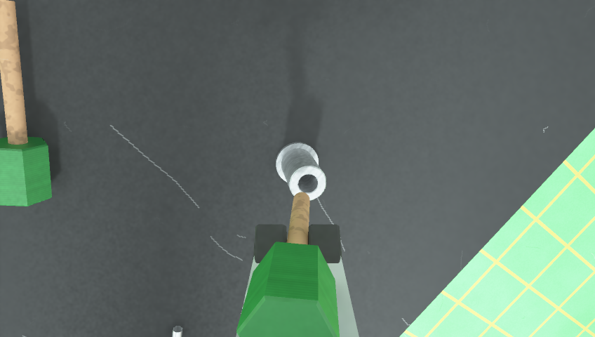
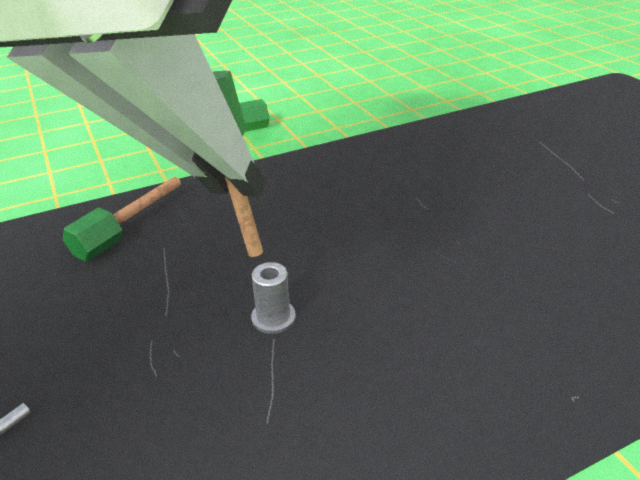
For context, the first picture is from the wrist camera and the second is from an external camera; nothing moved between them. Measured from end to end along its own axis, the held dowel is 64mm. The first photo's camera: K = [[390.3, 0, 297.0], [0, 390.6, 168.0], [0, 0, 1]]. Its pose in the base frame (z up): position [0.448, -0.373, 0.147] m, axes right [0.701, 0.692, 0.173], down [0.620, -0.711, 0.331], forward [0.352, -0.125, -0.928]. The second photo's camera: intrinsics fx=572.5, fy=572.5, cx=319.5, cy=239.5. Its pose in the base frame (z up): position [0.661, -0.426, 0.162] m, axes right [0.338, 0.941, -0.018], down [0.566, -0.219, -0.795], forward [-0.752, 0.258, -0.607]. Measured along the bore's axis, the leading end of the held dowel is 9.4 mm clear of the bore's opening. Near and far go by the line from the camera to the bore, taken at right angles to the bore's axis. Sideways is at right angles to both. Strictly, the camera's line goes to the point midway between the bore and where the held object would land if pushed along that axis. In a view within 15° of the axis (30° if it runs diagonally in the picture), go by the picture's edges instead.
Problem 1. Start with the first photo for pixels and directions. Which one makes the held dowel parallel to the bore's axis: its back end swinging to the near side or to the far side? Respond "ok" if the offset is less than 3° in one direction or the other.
far side

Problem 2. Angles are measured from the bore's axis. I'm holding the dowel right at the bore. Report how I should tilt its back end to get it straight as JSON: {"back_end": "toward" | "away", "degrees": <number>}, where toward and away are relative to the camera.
{"back_end": "away", "degrees": 8}

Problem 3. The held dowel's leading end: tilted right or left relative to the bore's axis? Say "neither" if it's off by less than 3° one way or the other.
right
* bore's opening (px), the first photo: (308, 183)
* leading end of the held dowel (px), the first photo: (301, 199)
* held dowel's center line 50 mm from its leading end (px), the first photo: (292, 290)
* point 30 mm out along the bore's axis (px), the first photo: (329, 223)
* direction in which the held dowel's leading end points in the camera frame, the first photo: [0.05, -0.29, 0.95]
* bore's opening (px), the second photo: (269, 273)
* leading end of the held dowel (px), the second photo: (255, 252)
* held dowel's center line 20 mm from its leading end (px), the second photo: (241, 203)
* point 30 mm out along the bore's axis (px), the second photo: (263, 205)
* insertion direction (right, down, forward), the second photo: [0.02, 0.79, 0.61]
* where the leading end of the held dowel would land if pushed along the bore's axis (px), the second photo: (257, 272)
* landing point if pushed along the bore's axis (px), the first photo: (296, 188)
